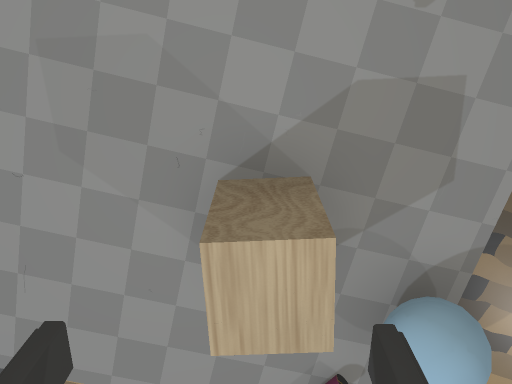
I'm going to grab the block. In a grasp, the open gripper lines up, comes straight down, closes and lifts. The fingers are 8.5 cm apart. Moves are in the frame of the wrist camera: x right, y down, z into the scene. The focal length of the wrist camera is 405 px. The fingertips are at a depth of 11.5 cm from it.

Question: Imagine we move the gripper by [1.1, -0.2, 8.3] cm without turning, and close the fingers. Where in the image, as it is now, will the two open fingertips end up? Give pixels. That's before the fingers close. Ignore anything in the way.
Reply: [170, 276] and [344, 278]

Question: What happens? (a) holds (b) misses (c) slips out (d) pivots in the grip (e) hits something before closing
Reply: a
